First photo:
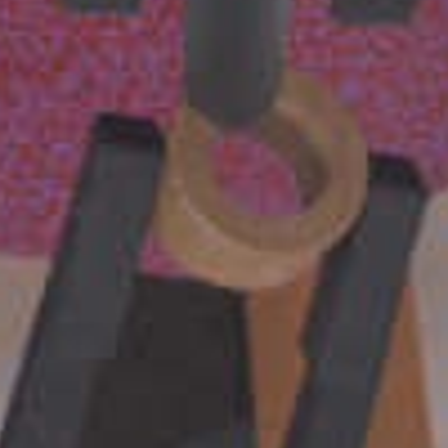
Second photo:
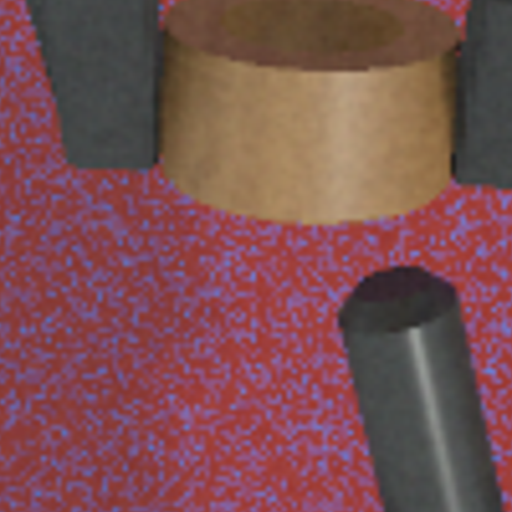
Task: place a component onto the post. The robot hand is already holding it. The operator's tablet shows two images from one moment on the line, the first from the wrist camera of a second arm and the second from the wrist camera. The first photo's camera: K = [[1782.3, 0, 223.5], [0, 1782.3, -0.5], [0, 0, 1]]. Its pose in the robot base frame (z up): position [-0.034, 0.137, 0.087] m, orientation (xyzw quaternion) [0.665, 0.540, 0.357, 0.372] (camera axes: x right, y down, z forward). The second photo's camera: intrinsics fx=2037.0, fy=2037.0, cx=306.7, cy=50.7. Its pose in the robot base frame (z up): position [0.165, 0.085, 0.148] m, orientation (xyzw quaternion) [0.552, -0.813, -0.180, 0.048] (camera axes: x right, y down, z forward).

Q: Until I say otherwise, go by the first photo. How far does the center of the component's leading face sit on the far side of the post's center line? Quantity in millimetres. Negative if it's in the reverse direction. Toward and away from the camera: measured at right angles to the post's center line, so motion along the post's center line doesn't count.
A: -1.7
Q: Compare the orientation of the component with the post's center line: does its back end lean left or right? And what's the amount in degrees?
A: 15° left
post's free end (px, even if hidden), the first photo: [231, 87]
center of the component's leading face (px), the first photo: [270, 154]
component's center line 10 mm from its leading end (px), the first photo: [240, 191]
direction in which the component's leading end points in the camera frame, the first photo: [0.28, -0.43, -0.86]
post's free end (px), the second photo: [392, 283]
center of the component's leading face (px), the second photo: [305, 168]
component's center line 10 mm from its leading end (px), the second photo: [312, 28]
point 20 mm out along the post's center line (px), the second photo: [332, 19]
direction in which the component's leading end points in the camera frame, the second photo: [-0.05, 0.95, 0.31]
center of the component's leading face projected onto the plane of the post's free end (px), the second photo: [337, 305]
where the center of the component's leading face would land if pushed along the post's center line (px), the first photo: [275, 108]
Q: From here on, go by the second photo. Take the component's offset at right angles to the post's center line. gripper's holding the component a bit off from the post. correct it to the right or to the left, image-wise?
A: to the right
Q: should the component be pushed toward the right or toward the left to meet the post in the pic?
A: toward the right
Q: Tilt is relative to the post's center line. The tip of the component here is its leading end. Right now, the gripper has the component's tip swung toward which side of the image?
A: Left
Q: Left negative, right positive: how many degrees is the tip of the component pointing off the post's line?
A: -15°
